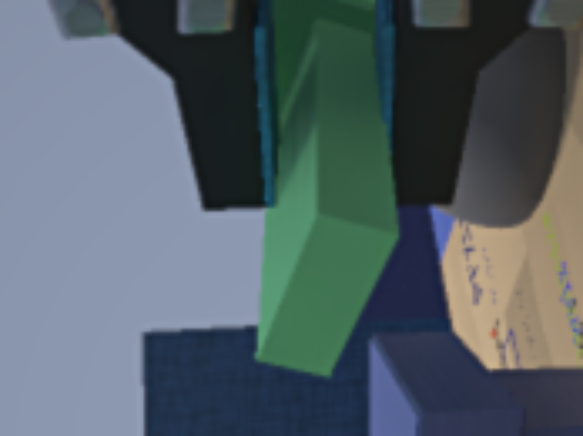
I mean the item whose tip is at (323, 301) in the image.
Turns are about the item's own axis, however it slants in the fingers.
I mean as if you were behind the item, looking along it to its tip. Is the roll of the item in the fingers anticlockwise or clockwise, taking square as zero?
Anticlockwise
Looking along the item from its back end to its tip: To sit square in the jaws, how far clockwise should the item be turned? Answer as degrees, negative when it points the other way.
+20
